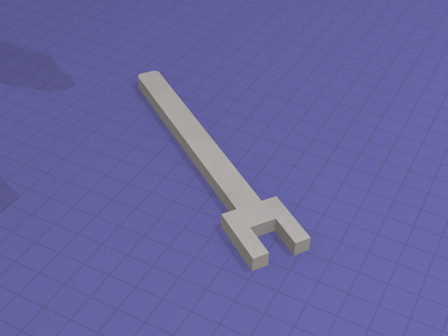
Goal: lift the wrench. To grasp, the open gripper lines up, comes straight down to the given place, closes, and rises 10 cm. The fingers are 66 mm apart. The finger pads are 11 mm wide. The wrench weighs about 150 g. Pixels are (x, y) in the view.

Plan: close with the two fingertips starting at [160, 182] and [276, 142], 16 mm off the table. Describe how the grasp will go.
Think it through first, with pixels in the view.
Way in: clear.
Between the pads: nothing. They close 8 mm short of it.
Answer: The fingers miss it, and close on air.
